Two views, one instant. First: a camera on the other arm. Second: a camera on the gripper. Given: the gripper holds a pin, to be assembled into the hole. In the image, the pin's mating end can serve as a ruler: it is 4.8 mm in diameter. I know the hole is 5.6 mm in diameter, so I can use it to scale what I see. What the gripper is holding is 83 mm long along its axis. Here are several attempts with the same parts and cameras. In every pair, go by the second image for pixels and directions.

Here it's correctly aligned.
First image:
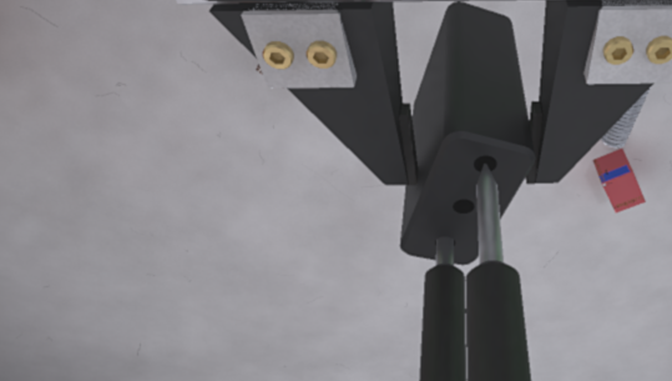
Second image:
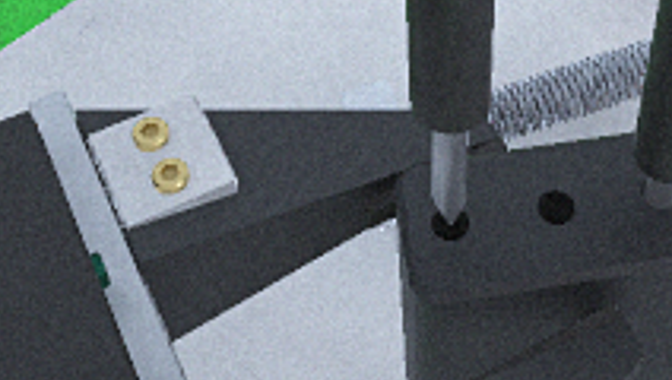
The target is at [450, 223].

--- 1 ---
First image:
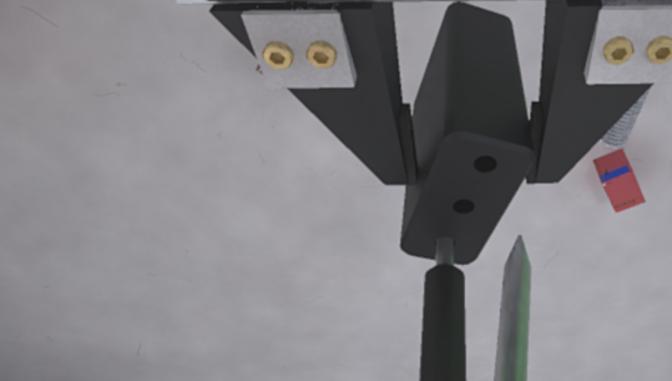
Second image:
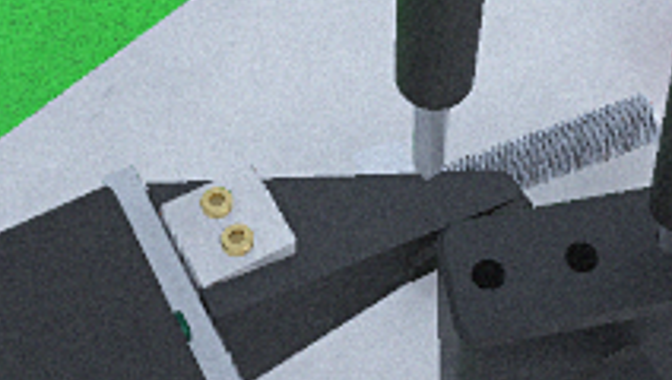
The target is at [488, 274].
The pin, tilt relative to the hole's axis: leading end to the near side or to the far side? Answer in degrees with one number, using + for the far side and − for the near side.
8.1

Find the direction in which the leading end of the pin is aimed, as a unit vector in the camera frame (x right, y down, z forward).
[-0.05, 0.62, 0.78]

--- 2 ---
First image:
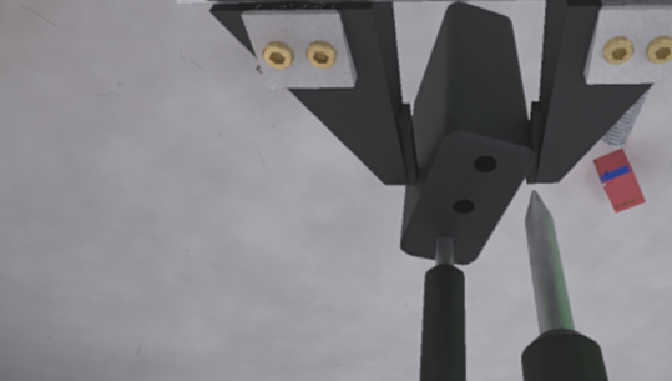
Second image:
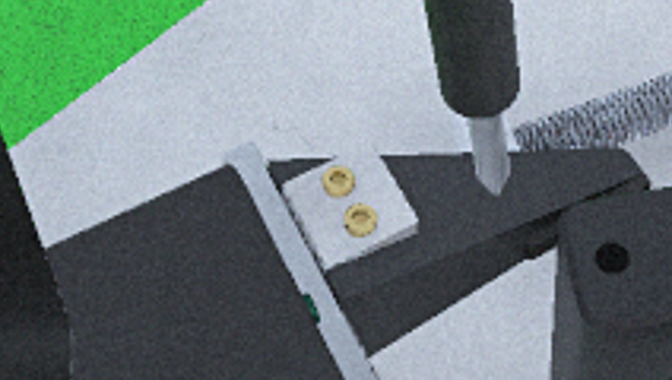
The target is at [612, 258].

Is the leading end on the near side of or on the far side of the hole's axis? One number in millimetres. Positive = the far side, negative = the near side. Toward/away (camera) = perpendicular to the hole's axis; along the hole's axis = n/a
-3.9

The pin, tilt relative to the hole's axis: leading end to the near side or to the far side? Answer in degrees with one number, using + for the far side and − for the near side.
2.8

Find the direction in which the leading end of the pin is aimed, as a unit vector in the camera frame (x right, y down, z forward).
[0.09, 0.65, 0.75]

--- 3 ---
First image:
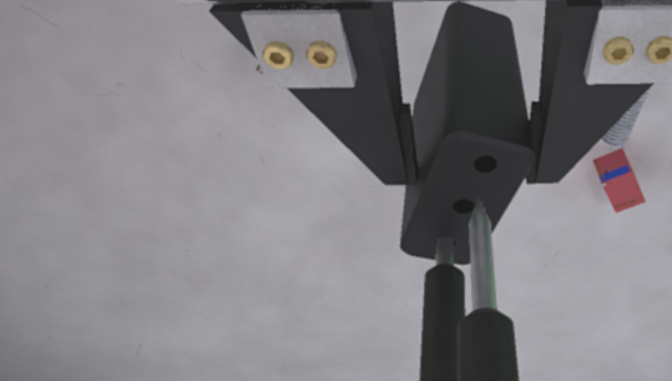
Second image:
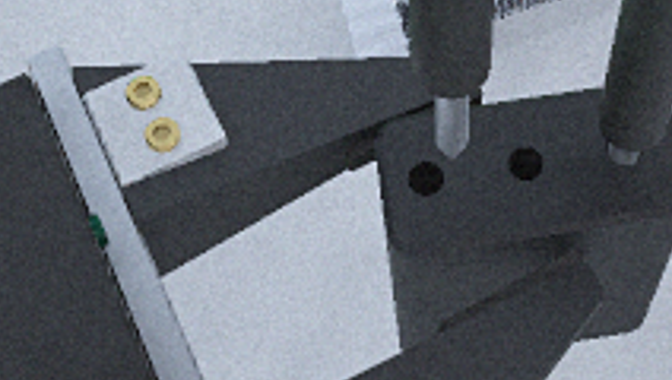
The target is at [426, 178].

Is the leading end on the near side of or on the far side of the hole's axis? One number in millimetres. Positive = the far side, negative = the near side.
0.0

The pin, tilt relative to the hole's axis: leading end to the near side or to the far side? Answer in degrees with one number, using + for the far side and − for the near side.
-0.3

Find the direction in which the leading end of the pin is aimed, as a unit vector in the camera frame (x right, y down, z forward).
[0.01, 0.58, 0.81]

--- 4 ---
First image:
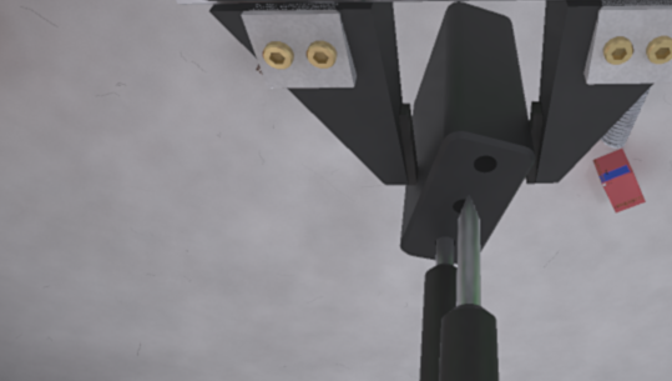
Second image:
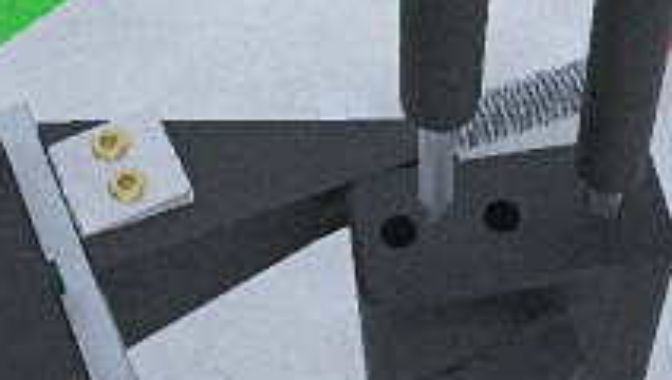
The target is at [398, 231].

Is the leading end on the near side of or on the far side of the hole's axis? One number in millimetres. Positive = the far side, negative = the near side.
-1.8

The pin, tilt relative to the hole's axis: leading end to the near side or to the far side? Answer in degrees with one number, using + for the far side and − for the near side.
0.5

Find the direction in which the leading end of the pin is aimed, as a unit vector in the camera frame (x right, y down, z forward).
[-0.03, 0.70, 0.72]

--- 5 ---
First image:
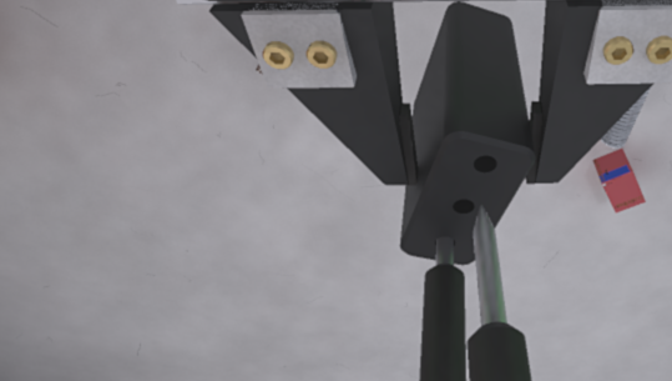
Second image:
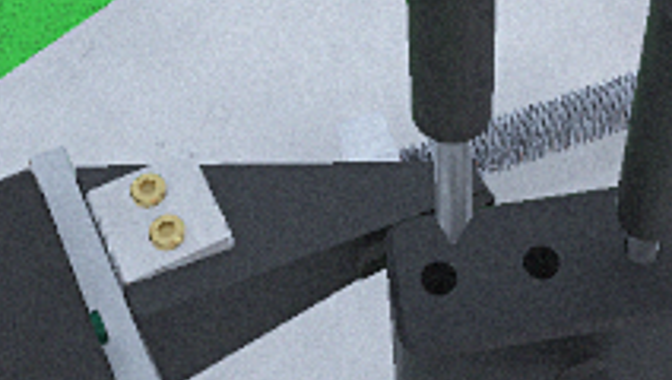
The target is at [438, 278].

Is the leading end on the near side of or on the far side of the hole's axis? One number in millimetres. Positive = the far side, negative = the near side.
-0.3

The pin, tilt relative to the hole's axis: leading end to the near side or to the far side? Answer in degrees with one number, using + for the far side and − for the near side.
-2.7

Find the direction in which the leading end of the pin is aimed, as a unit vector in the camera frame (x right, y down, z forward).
[0.01, 0.74, 0.68]
